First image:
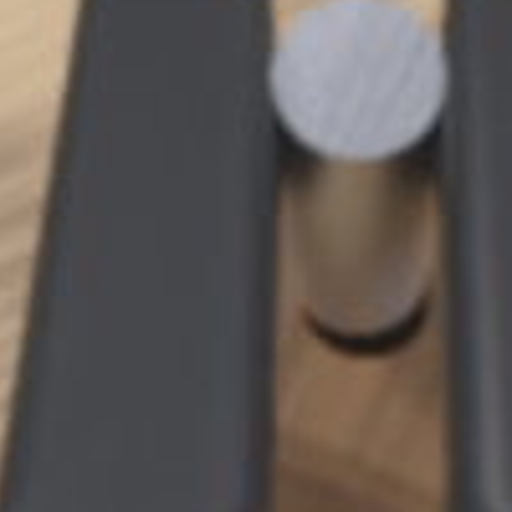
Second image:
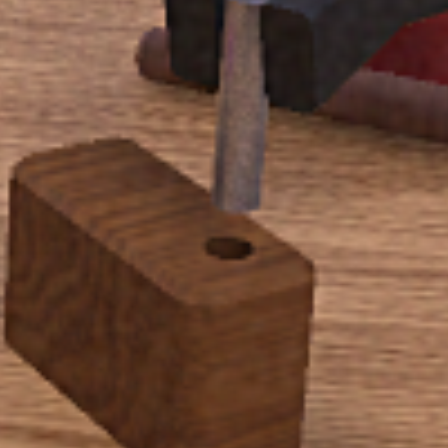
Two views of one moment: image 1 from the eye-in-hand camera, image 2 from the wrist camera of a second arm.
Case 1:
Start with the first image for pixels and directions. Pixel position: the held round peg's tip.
(358, 267)
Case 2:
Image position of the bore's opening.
(366, 294)
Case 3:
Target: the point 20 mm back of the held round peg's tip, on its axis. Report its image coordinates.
(358, 162)
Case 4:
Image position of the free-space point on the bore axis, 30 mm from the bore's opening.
(368, 140)
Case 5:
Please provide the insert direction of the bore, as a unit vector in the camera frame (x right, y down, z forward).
[0.00, 0.33, 0.94]
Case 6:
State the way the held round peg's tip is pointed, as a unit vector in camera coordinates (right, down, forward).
[0.00, 0.33, 0.94]
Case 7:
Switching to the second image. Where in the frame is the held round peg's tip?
(235, 202)
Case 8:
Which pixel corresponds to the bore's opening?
(228, 248)
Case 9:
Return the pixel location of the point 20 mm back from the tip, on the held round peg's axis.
(245, 77)
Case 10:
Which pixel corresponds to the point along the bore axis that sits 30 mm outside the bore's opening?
(242, 61)
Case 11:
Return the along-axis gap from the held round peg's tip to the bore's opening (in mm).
8 mm
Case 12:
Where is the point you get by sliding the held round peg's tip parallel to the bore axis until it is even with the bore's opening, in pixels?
(232, 248)
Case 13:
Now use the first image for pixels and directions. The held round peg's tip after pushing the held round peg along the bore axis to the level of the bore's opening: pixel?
(358, 299)
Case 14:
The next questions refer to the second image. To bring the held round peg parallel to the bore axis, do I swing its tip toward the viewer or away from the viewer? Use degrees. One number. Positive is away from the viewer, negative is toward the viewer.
0
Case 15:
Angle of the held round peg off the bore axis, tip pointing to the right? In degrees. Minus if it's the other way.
0
